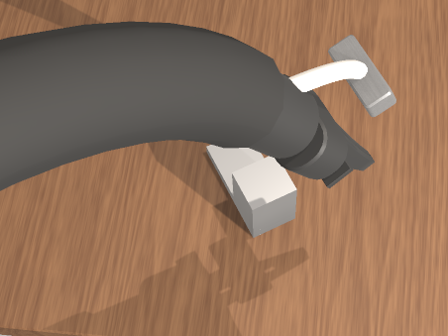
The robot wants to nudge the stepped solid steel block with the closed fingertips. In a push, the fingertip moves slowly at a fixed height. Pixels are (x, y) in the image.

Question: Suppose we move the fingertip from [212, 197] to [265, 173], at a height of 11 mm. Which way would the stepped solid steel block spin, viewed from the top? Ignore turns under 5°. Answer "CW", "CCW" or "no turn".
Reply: CW

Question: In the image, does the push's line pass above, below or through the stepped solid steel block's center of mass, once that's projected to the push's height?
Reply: Above it
